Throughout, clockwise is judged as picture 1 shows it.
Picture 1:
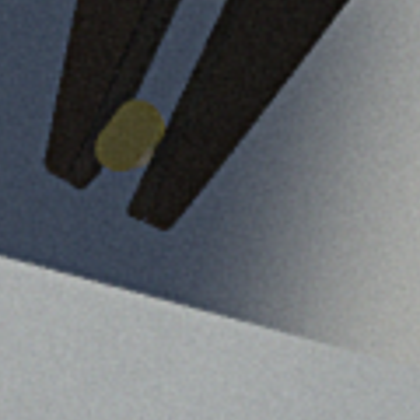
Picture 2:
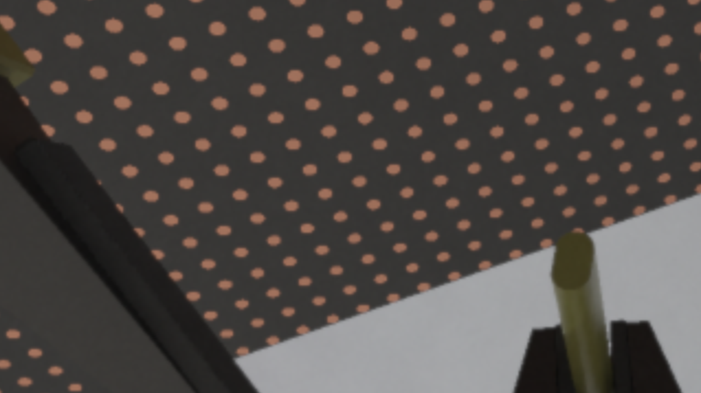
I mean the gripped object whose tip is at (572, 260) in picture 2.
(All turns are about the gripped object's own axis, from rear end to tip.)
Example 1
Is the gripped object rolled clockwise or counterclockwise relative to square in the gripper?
Clockwise

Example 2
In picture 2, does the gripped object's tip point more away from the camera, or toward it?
Toward
